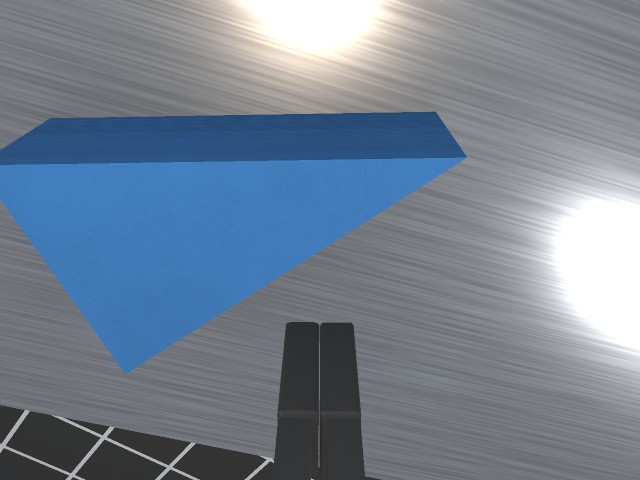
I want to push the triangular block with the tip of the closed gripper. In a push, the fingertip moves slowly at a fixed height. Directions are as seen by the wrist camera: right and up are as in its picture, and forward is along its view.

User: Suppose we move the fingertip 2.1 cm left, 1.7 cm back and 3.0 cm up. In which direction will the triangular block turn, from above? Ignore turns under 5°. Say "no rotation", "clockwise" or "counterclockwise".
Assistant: counterclockwise
